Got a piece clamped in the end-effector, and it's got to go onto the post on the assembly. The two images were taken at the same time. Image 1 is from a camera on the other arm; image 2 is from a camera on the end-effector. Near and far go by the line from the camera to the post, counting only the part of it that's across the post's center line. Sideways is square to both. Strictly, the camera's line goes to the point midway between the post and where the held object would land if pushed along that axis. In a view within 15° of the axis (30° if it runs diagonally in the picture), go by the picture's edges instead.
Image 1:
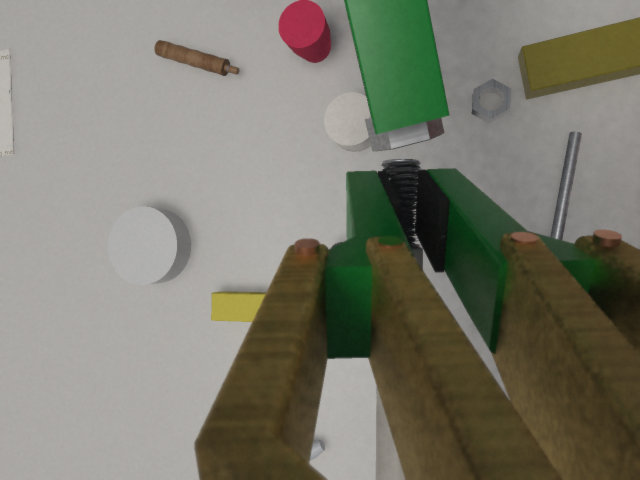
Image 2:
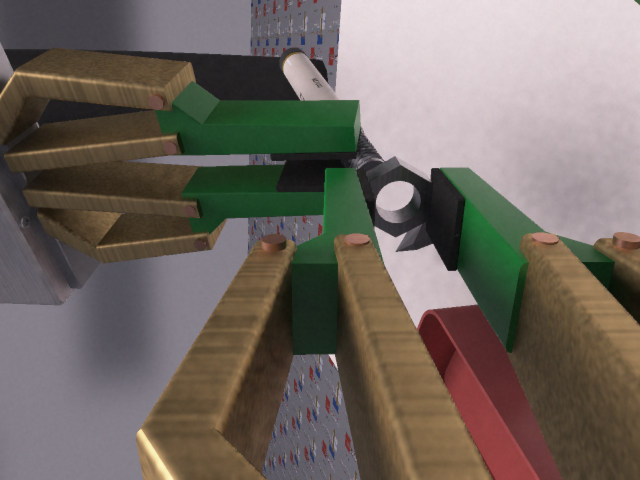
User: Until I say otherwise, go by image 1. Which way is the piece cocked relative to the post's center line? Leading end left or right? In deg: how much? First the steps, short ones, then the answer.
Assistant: Leading end at (408, 142)
10 mm back along its center line: (400, 110)
If it were straight, that would be at (408, 110)
The difference has a component of 7.4 px left
At about 3.36 px/mm, that's 7.4 / 3.36 = 2.2 mm
Its rear end leans asin(2.2 / 10) = 13° that way, so its leading end points right
Answer: right, 13 degrees
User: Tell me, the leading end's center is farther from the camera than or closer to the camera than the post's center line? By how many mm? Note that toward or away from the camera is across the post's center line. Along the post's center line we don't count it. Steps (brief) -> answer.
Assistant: Image 1: leading end at (408, 142), post at (400, 161)
Image 2: leading end at (392, 191), post at (372, 175)
Let g be the gap along the axis, d the offset away from image 1's camera, and s the offset to the right in image 1
s ≈ 2.1 mm
In image 1 it looks 5.6 mm out along the axis: 0.99 g - 0.15 d = 5.6
In image 2 it looks 2.5 mm across the axis (right is positive): 0.8 d - 0.6 s = 2.5
Solving: g = 6.4 mm, d = 4.7 mm
Answer: farther, 4.7 mm
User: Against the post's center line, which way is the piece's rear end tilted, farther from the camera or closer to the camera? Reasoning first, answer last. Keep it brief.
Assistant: Leading end at (408, 142)
10 mm back along its center line: (400, 110)
If it were straight, that would be at (408, 110)
The difference has a component of 2.1 px closer to the camera
At about 0.83 px/mm, that's 2.1 / 0.83 = 2.5 mm
Its rear end leans asin(2.5 / 10) = 14° that way, so its leading end points farther from the camera
Answer: closer
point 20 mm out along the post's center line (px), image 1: (401, 94)
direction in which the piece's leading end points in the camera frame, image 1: [0.25, 0.94, 0.21]
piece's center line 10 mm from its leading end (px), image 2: (398, 202)
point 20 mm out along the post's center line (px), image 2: (396, 211)
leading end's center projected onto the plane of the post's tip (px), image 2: (385, 180)
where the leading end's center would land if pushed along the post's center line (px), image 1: (407, 163)
